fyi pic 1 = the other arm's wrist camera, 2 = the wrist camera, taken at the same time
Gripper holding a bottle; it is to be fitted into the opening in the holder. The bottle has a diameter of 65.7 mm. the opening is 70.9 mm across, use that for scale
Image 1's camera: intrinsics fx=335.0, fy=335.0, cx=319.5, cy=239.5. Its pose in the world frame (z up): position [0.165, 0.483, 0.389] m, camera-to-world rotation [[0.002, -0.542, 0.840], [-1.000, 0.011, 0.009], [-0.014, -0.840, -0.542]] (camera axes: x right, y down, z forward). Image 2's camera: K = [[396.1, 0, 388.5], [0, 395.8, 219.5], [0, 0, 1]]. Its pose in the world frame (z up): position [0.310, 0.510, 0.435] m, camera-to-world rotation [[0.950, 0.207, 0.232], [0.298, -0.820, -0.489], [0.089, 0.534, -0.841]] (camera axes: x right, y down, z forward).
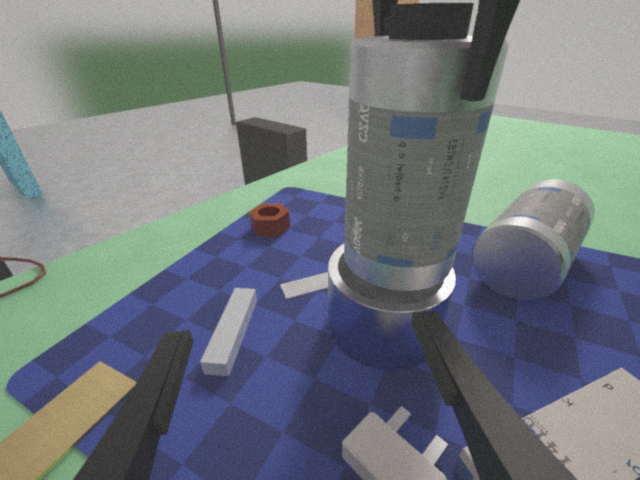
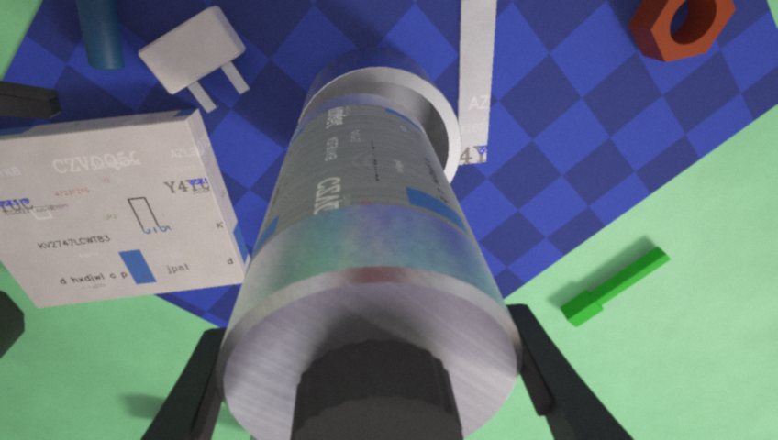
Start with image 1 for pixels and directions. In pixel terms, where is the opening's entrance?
(390, 267)

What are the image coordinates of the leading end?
(396, 257)

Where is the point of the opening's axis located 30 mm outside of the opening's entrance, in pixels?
(394, 229)

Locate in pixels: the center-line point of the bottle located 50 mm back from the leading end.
(406, 183)

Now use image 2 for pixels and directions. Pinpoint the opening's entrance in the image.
(379, 154)

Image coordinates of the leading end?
(360, 163)

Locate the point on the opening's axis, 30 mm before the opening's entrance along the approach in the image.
(384, 181)

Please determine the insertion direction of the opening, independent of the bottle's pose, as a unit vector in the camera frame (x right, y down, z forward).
[-0.09, -0.53, 0.84]

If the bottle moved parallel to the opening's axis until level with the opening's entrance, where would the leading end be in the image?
(360, 151)

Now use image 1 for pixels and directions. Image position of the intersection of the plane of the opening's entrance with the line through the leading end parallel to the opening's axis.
(393, 276)

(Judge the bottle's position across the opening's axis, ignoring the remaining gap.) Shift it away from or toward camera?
Away

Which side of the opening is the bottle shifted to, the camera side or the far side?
The camera side, 9.3 mm.

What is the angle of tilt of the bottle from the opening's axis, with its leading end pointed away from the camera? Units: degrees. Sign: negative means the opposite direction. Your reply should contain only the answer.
0

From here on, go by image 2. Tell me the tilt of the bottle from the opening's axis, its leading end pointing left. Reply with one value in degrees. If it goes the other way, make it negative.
0

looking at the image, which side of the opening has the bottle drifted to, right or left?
left

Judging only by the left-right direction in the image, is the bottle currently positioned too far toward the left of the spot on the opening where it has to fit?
Yes

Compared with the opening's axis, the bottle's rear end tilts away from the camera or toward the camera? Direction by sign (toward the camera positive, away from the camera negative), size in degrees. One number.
0
